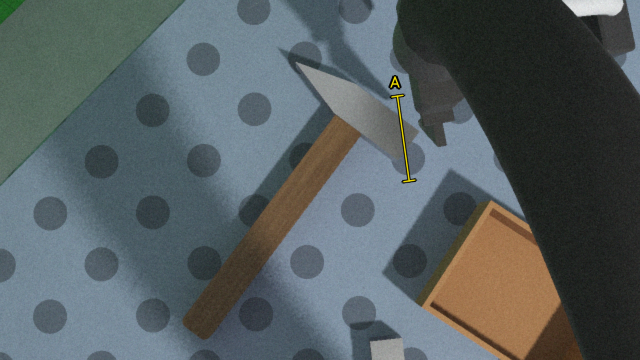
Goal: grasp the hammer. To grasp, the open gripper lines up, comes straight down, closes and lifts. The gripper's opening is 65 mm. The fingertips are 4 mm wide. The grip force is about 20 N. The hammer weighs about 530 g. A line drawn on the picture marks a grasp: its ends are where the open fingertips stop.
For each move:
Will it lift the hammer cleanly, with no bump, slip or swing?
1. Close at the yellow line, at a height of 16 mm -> No
